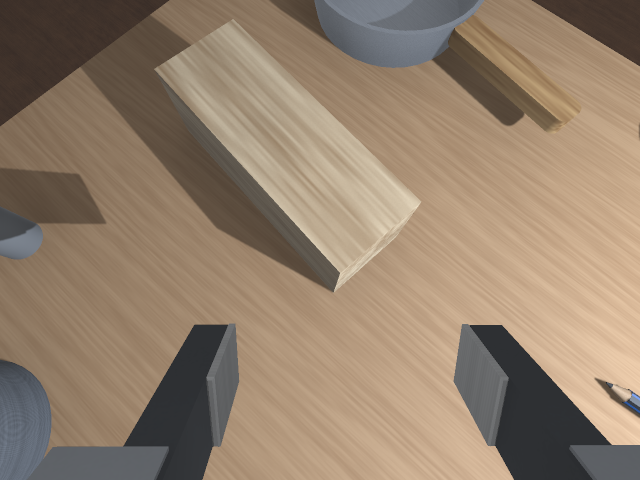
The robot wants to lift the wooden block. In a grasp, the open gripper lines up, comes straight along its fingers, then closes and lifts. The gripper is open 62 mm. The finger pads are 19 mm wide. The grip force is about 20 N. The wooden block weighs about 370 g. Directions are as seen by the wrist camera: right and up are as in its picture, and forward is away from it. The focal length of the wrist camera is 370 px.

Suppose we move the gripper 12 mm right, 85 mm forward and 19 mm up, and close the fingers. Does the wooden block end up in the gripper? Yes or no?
No

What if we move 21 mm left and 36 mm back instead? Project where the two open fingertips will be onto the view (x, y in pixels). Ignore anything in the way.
(79, 412) and (416, 412)

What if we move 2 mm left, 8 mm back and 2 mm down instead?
(224, 368) and (461, 369)

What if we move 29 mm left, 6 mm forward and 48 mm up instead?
(143, 185) and (351, 187)

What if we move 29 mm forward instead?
(255, 328) and (427, 328)
